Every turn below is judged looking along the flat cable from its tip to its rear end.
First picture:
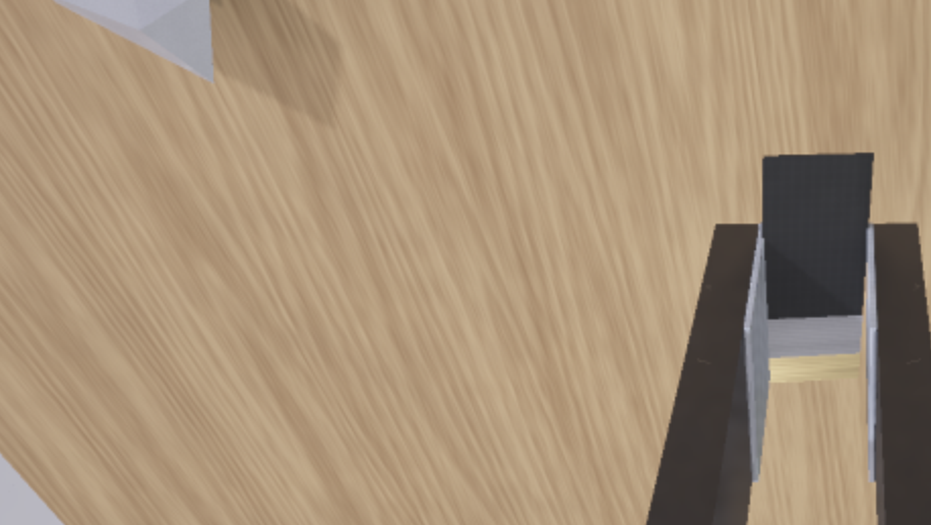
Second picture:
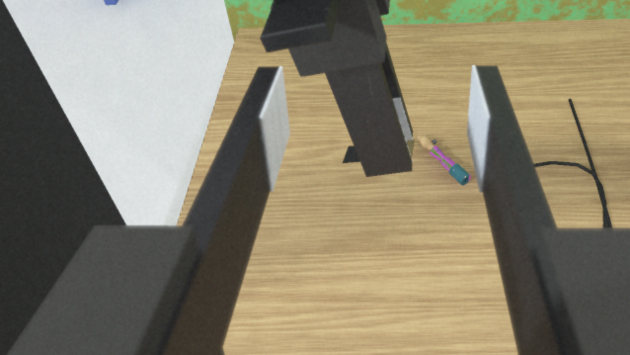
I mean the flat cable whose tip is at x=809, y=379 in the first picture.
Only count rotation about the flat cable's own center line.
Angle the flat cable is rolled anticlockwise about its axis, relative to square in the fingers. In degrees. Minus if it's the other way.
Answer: -11
